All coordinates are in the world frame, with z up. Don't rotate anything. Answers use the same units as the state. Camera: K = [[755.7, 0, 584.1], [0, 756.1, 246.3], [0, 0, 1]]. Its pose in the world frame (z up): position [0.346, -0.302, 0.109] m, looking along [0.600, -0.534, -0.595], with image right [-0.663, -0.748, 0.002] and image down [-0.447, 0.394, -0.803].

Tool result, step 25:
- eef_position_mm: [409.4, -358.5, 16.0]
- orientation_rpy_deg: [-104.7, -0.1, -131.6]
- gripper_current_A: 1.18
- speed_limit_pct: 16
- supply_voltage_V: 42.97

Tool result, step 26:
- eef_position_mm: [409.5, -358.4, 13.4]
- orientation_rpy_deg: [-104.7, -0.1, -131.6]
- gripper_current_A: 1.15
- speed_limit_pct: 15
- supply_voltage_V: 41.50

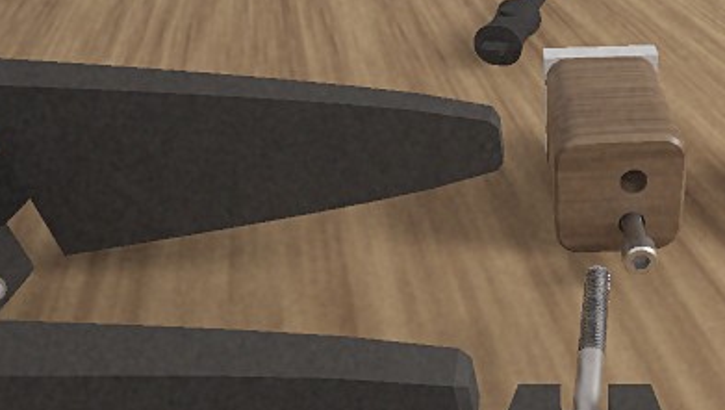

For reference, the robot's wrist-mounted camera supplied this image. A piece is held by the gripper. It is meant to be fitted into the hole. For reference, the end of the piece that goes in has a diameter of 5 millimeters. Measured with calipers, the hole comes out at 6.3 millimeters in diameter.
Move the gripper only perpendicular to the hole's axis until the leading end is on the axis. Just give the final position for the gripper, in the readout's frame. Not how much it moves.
[403.1, -367.0, 16.7]
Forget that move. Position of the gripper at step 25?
[409.4, -358.5, 16.0]
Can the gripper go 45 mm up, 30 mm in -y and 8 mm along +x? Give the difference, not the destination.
[8.0, -30.0, 45.0]
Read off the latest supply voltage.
41.50 V
